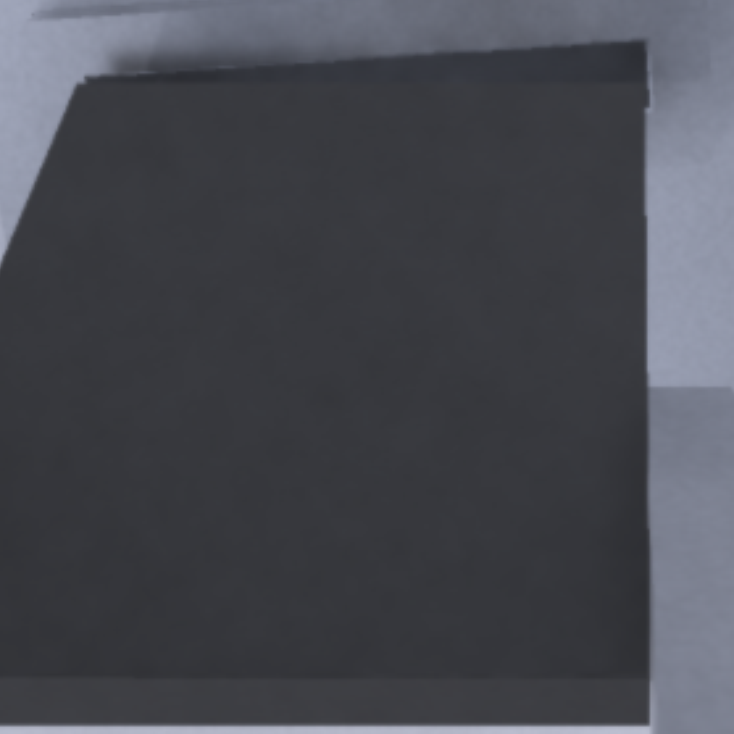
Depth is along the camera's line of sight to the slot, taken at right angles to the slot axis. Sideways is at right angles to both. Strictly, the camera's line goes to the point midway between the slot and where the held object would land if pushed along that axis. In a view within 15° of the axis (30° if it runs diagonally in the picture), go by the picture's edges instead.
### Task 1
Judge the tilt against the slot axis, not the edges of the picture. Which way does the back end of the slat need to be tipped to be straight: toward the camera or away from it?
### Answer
The back end needs to be tipped toward the camera.

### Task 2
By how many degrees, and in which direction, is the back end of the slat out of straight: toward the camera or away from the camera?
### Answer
18°, away from the camera

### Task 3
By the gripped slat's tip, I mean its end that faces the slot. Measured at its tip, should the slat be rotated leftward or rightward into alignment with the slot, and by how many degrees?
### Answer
Rightward, 9°

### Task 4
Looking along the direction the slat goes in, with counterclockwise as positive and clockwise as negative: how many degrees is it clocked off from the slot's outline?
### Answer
-4°
